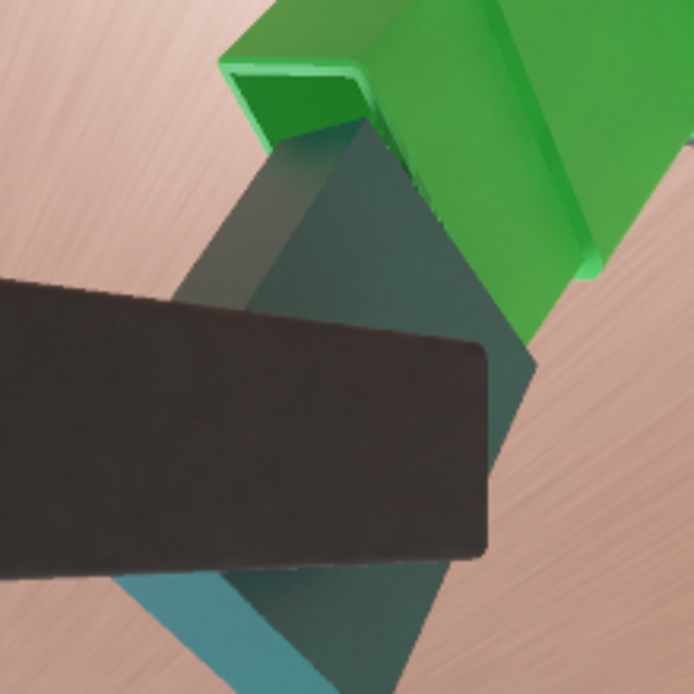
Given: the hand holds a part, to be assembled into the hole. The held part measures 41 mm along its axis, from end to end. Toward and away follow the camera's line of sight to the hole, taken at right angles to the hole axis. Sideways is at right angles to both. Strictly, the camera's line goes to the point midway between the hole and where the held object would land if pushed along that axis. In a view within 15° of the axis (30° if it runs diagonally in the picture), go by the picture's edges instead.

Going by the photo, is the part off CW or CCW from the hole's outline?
It's off 10.2° CCW.
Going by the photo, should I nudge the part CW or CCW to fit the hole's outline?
Nudge it 10.2° CW.
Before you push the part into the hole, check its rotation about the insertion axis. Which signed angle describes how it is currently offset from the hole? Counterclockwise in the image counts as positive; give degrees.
+10.2°
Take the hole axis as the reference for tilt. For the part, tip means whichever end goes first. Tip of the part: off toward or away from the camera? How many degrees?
Away, 7.7°
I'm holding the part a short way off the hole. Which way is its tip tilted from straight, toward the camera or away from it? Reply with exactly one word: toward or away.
away
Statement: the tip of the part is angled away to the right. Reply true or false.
false
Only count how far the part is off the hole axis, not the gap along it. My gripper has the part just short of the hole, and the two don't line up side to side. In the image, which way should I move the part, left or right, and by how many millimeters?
Left, 4 mm
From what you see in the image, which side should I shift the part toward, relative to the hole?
The left
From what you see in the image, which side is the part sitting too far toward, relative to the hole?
The right
